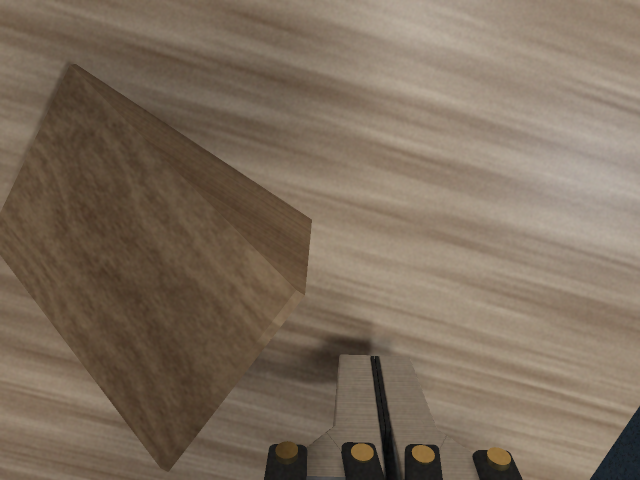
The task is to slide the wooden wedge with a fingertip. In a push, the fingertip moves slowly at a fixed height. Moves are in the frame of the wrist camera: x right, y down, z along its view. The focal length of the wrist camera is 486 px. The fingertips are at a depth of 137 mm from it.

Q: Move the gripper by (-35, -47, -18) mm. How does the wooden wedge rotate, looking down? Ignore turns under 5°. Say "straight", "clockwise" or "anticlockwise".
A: anticlockwise

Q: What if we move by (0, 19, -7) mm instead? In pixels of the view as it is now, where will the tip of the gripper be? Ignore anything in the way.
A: (374, 469)

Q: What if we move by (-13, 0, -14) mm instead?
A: (327, 407)
